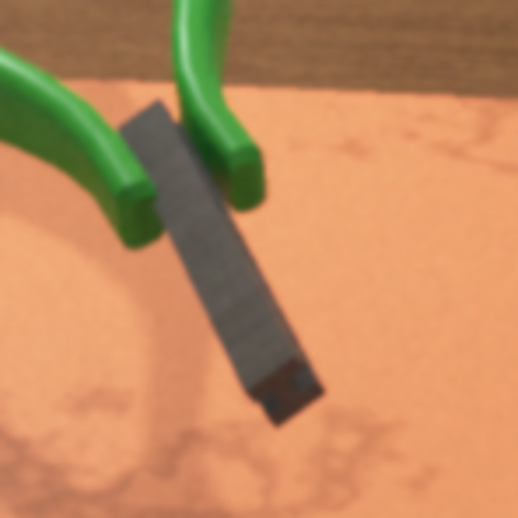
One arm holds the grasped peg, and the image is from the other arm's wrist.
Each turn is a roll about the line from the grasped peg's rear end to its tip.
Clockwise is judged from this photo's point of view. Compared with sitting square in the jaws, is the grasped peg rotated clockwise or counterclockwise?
counterclockwise
